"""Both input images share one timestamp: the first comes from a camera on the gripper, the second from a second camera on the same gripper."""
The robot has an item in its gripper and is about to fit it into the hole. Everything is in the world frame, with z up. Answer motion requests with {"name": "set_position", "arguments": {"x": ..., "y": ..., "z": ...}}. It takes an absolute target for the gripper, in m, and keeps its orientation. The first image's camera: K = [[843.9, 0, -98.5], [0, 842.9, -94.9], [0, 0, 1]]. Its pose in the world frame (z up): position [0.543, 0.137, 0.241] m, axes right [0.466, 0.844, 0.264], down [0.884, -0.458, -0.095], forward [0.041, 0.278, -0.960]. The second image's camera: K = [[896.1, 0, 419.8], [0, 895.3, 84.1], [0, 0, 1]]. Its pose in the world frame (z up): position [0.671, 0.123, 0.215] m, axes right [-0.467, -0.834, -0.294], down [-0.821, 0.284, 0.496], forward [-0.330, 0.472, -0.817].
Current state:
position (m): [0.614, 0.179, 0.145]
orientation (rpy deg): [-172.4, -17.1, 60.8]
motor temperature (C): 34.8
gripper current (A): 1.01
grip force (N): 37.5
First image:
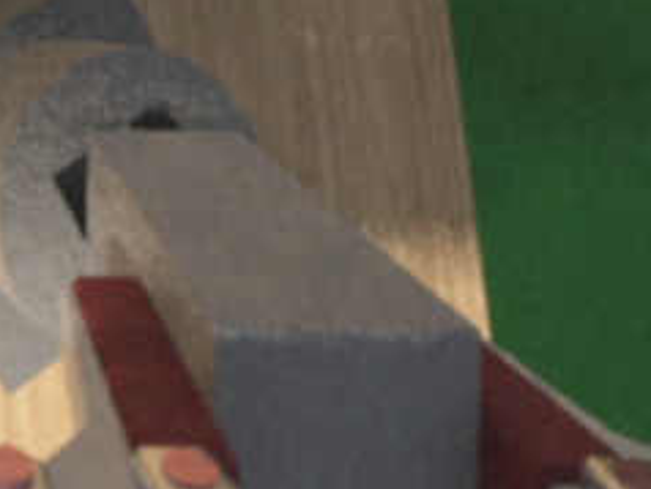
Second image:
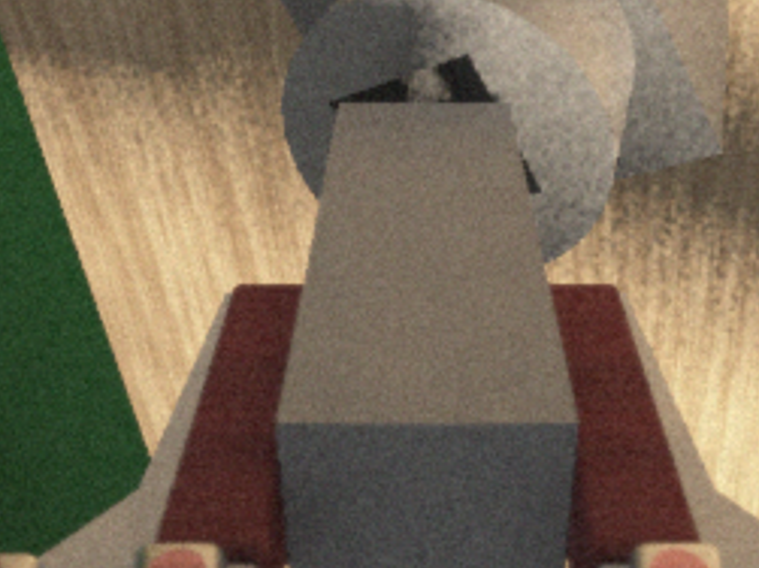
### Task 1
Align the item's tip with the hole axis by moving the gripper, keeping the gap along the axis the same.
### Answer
{"name": "set_position", "arguments": {"x": 0.615, "y": 0.179, "z": 0.145}}
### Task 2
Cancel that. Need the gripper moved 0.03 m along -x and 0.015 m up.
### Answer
{"name": "set_position", "arguments": {"x": 0.584, "y": 0.179, "z": 0.160}}
